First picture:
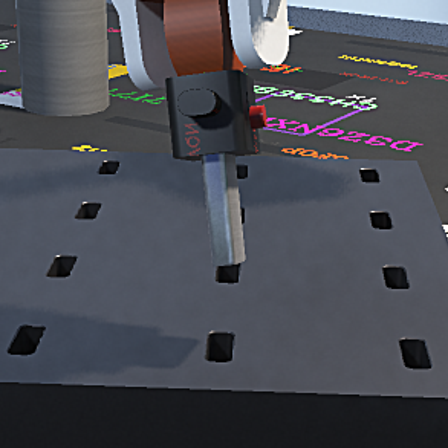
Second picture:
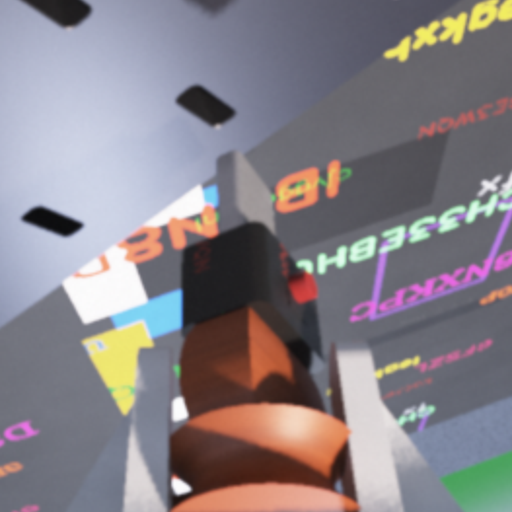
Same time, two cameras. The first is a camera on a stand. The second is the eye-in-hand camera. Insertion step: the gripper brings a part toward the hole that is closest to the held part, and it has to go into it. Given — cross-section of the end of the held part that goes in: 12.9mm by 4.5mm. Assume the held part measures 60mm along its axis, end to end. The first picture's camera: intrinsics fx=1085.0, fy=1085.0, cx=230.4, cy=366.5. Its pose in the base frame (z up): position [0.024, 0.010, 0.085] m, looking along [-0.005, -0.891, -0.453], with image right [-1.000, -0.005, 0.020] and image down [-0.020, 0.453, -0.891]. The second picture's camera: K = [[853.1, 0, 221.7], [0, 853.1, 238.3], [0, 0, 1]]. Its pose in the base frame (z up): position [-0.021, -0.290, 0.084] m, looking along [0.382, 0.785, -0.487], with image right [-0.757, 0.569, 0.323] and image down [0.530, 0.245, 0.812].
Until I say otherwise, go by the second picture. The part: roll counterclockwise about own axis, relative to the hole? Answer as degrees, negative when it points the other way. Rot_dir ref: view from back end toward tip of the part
-7

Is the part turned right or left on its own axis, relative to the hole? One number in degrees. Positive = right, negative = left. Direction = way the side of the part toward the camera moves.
7

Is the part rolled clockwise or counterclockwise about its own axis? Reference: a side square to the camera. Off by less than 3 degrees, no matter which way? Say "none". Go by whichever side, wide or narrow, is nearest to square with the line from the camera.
counterclockwise

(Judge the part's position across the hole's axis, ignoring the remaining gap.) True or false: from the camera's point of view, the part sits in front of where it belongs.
True

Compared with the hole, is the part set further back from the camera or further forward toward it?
Further forward

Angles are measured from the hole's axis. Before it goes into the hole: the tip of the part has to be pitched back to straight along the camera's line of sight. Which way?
Toward the lens

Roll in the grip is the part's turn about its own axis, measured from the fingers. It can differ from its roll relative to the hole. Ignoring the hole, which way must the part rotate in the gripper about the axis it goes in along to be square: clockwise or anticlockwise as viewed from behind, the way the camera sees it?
clockwise

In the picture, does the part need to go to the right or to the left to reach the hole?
It needs to go to the left.

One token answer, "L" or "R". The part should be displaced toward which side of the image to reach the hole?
L
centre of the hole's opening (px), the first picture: (220, 346)
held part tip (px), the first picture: (229, 263)
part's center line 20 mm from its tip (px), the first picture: (218, 156)
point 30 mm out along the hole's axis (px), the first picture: (222, 198)
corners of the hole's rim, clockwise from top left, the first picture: (209, 331), (234, 331), (231, 361), (205, 361)
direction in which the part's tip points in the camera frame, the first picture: [0.10, 0.99, 0.14]
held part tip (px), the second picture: (244, 176)
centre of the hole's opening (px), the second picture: (206, 107)
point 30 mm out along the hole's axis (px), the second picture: (266, 247)
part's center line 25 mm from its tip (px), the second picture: (251, 298)
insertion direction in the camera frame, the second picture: [-0.32, -0.81, 0.49]
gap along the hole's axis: 17.0 mm
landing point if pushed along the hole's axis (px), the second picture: (211, 100)
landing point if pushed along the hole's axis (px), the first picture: (227, 344)

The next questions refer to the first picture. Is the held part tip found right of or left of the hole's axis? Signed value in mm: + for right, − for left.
1.5

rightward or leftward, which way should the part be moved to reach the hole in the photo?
leftward
